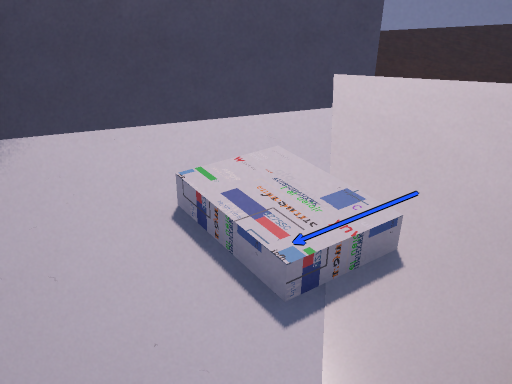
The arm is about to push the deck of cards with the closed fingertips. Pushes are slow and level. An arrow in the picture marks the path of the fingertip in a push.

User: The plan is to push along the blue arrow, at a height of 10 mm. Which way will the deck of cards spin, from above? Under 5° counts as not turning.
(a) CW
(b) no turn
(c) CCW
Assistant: a
